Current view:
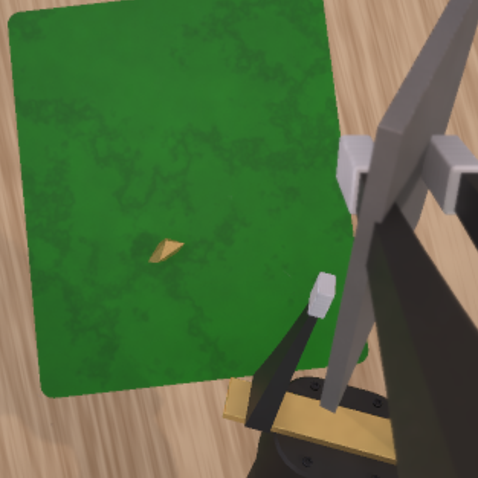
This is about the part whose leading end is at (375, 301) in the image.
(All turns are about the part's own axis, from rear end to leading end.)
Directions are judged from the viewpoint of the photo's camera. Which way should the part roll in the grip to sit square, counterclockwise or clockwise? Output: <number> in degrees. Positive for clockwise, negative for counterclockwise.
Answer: -29
